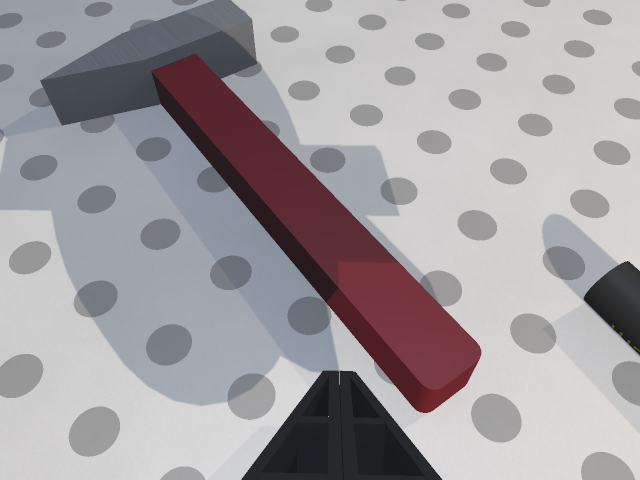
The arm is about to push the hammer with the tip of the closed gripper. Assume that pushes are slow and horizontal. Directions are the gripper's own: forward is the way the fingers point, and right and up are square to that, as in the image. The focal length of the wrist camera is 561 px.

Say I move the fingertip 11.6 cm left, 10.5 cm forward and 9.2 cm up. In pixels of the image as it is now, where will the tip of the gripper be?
[46, 47]

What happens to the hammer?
It slides, and turns clockwise by about 35° (seen from above).
